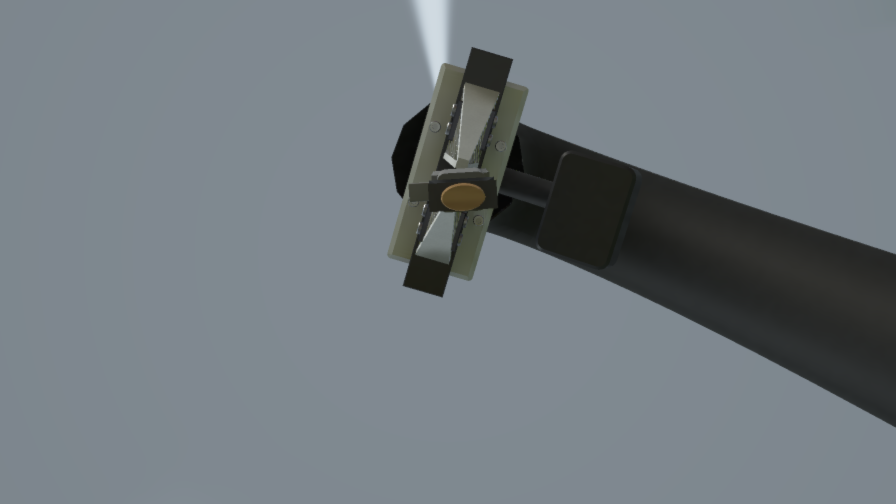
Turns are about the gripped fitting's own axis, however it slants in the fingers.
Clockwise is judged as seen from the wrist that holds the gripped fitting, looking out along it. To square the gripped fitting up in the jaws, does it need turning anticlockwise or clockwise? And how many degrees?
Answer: Anticlockwise, 20°
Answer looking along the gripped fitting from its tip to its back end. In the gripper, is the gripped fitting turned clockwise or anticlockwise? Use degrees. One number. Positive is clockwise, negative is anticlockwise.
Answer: -20
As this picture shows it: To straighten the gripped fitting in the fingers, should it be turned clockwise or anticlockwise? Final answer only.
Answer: Clockwise
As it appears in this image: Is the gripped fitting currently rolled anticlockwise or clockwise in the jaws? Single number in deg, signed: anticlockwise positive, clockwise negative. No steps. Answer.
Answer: +20
